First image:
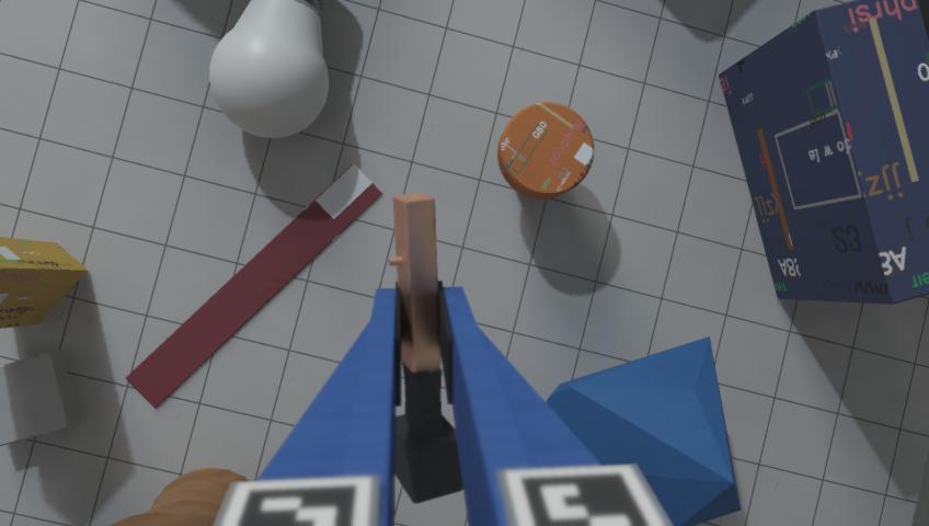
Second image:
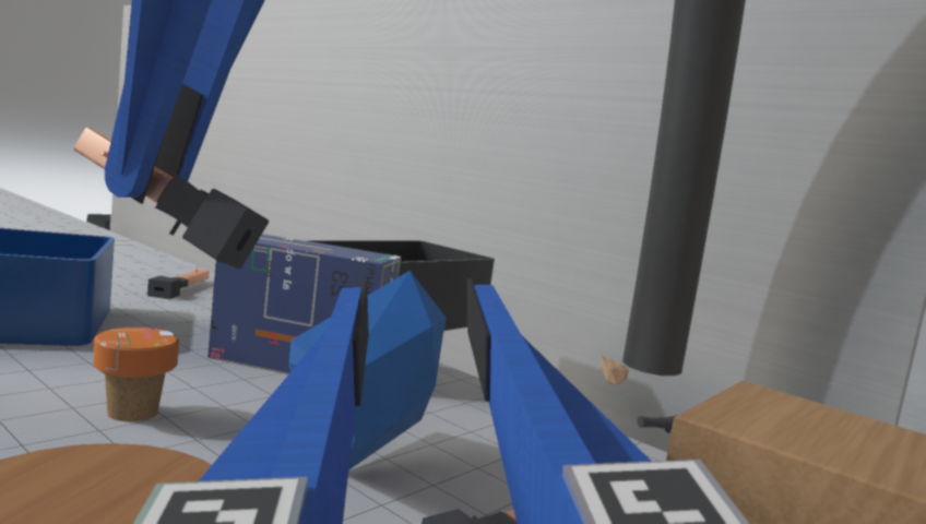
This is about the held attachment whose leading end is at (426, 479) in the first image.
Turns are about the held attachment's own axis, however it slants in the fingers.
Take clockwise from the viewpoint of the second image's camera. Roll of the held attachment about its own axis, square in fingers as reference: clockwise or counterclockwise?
clockwise

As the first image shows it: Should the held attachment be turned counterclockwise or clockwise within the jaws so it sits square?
clockwise

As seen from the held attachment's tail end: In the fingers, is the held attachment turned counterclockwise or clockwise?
counterclockwise
